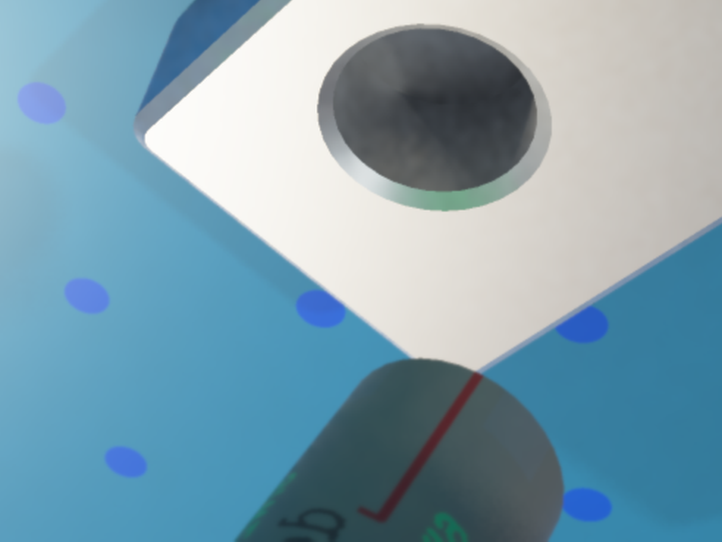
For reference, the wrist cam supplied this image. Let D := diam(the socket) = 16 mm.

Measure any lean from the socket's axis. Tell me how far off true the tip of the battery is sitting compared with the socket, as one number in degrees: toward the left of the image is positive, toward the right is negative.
-17°
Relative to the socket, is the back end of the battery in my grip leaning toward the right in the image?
No
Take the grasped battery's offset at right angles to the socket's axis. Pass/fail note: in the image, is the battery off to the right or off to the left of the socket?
Off to the right
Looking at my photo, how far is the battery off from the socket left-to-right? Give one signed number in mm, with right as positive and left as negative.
+4.1 mm
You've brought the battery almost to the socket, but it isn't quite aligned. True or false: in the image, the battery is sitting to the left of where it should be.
False
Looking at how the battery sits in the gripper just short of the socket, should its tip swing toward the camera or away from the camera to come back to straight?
Its tip should swing 11° toward the camera.
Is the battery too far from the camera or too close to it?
Too far from the camera, by 2.8 mm.
